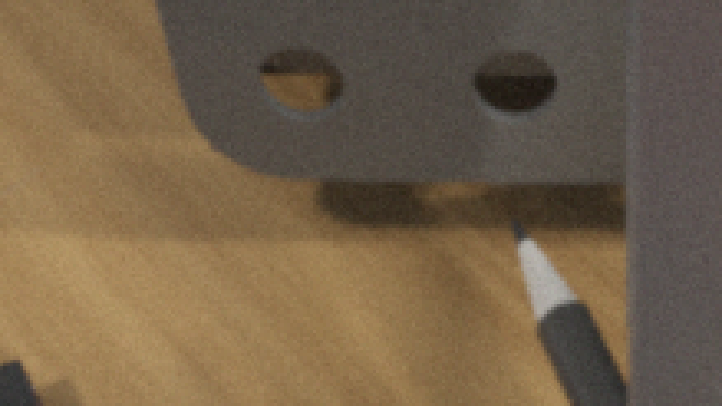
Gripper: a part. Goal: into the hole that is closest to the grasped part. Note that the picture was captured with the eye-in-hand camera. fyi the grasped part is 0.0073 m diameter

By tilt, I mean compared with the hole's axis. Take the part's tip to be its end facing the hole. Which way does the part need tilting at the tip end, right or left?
Right
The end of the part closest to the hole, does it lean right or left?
It leans left.
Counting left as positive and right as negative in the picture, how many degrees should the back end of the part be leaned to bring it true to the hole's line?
21°
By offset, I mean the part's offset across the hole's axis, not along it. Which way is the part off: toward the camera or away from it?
Away from the camera, 1 mm.
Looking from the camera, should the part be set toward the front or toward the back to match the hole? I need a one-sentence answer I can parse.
It should be set toward the front.
